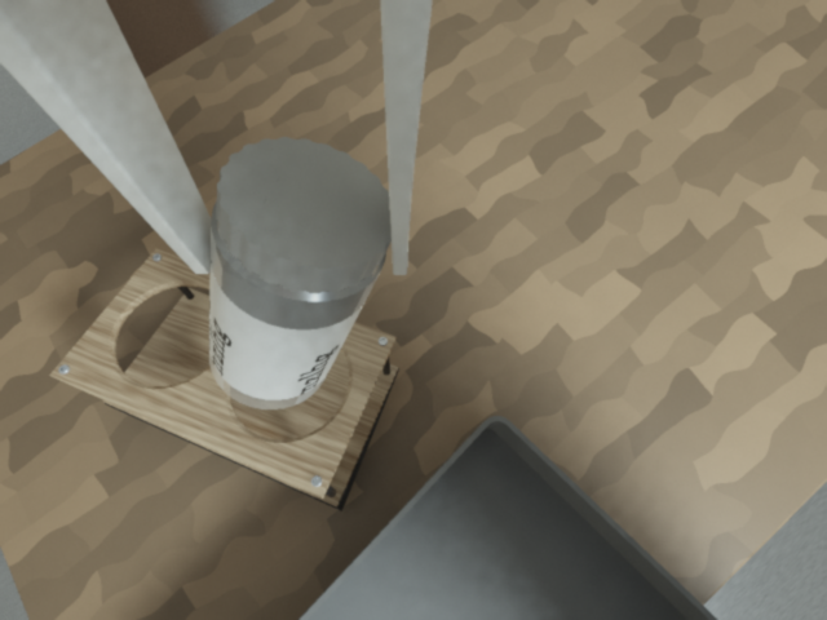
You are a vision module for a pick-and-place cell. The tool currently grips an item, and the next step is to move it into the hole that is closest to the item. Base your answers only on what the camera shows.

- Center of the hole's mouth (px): [289, 378]
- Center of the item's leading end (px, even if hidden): [271, 356]
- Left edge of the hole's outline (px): [229, 378]
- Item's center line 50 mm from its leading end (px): [286, 300]
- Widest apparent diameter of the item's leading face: 110 px
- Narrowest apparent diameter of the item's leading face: 95 px
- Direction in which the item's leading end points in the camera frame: [-0.36, 0.52, 0.77]
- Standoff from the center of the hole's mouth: 23.3 mm
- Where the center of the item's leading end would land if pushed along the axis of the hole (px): [283, 373]
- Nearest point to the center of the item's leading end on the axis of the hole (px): [277, 361]
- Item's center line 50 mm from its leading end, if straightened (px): [236, 305]
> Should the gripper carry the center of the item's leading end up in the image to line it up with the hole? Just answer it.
No
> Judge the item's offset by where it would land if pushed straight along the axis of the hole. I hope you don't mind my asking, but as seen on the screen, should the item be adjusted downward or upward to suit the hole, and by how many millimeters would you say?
Downward, 2.7 mm
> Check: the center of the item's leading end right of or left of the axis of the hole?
Left
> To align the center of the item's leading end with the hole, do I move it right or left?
Right
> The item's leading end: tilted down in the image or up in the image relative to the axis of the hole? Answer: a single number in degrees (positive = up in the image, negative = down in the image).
-5
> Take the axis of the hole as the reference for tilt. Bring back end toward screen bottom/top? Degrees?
Toward screen bottom, 5°
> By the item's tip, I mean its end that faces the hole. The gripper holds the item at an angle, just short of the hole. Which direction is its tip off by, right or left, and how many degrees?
Left, 21 degrees
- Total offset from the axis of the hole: 4.1 mm
